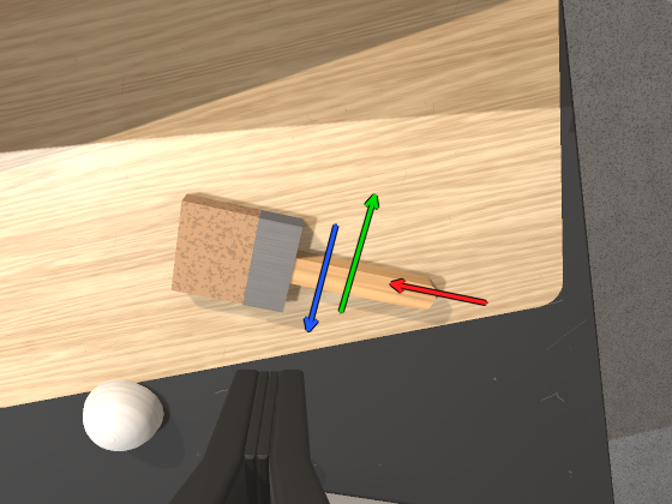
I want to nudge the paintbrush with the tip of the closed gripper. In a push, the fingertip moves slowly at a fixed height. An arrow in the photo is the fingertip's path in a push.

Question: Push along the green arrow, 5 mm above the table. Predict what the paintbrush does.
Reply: It slides, and turns counterclockwise by about 45° (seen from above).
